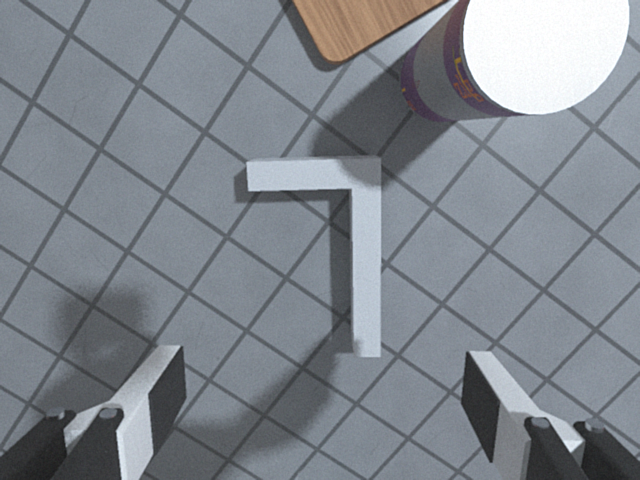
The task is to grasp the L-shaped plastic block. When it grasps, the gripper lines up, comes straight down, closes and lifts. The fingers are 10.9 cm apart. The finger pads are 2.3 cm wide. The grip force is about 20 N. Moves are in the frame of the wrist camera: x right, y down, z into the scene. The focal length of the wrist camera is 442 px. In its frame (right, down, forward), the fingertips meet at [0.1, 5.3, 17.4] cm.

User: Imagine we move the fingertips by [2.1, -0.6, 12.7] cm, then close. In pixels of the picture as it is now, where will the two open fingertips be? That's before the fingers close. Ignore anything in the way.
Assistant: [273, 307] and [433, 310]

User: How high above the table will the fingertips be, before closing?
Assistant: 1.0 cm

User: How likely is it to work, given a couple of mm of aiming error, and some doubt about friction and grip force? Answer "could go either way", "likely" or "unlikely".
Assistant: likely

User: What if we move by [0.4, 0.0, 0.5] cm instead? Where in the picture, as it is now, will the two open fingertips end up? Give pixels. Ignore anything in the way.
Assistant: [198, 368] and [468, 373]

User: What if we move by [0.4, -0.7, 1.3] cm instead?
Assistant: [203, 347] and [461, 352]

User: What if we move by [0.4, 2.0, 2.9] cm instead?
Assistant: [214, 397] and [452, 402]

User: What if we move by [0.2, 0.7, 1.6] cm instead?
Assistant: [201, 376] and [455, 381]
